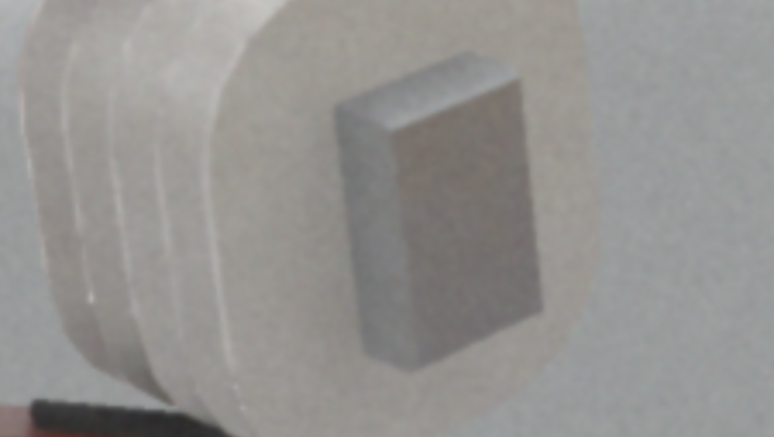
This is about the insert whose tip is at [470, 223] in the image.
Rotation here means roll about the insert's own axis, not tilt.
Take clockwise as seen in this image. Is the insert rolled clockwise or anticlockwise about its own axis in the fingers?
anticlockwise
